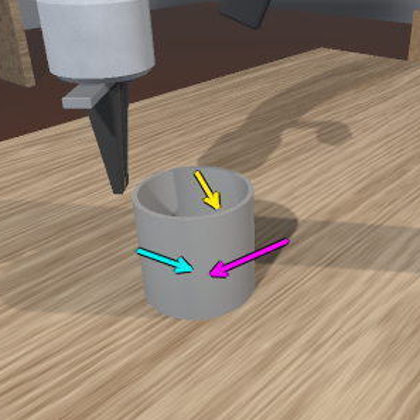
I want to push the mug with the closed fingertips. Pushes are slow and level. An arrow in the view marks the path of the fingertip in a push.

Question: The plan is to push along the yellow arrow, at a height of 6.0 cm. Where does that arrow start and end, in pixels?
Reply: From (197, 173) to (216, 206)

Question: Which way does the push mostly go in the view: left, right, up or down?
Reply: down

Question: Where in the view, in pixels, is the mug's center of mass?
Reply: (194, 243)

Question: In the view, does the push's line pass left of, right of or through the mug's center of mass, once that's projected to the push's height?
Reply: Right of it

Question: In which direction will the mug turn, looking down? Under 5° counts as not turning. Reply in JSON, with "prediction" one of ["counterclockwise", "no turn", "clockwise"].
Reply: {"prediction": "clockwise"}
